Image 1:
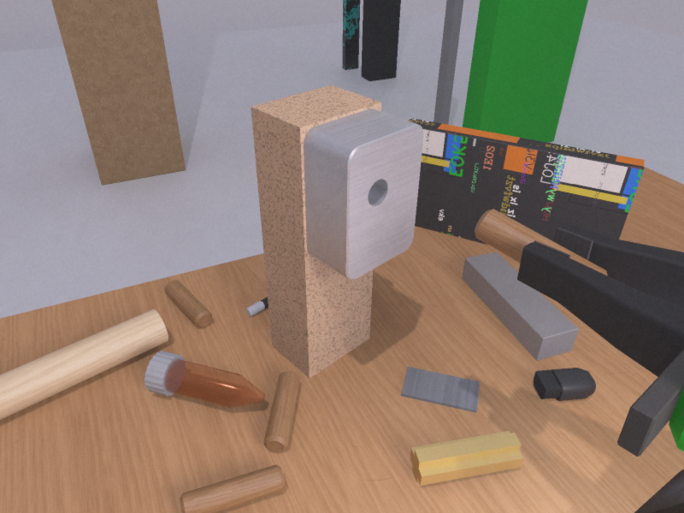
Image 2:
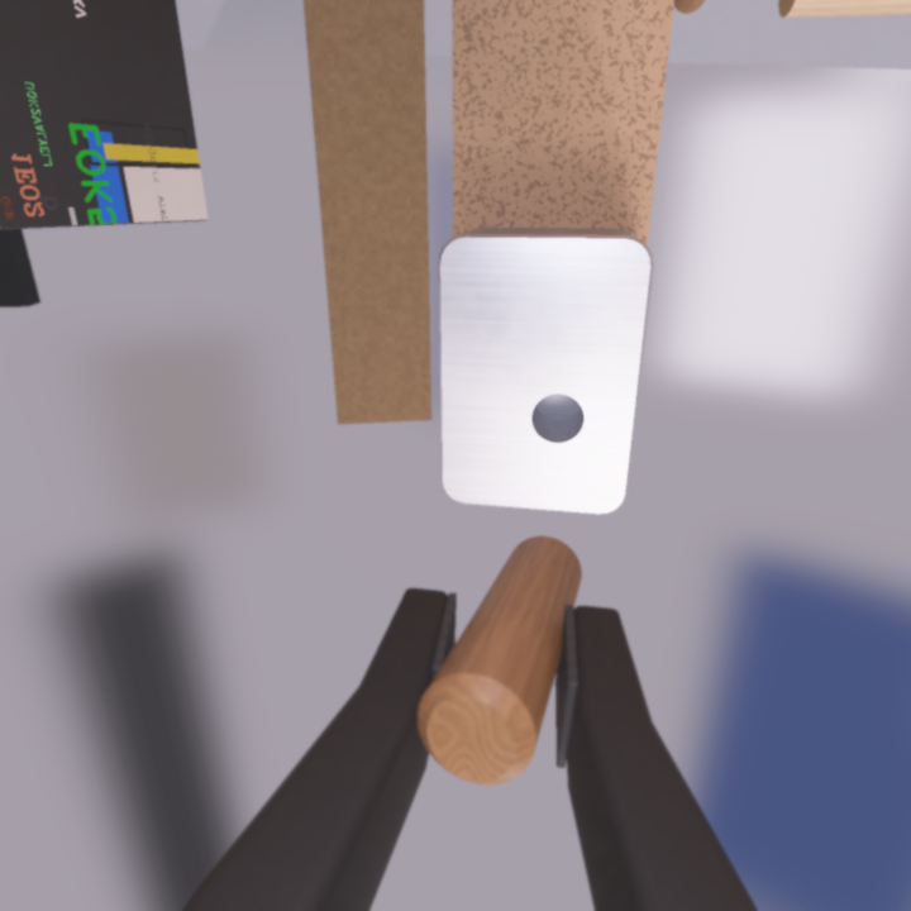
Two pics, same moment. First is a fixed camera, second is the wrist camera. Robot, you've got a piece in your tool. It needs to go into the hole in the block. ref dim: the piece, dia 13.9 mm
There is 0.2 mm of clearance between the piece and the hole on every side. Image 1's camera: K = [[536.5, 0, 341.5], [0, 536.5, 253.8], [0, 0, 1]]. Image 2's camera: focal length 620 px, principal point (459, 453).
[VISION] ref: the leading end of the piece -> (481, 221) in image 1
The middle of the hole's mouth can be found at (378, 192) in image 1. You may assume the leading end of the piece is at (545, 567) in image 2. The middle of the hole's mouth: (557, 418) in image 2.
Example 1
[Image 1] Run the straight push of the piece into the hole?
No. Tilt the piece's rear end 5 degrees toward the top of the picture and 12 degrees toward the viewer, pivoting on its tip. Shift the piece 8.0 mm toward the bottom of the picture and 4.8 mm away from the viewer. Then slide it straight in.
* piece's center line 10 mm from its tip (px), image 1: (502, 233)
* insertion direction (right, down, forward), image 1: [-0.68, -0.42, 0.60]
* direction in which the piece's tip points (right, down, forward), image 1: [-0.76, -0.51, 0.41]
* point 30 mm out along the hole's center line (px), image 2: (555, 462)
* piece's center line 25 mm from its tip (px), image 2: (519, 627)
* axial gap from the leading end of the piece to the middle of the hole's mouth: 59.2 mm
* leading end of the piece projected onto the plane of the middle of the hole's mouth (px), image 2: (553, 450)
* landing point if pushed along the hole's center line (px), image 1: (379, 175)

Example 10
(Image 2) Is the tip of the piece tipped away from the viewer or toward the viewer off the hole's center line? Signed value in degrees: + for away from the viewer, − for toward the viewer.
11

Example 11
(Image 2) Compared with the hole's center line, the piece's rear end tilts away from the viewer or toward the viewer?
toward
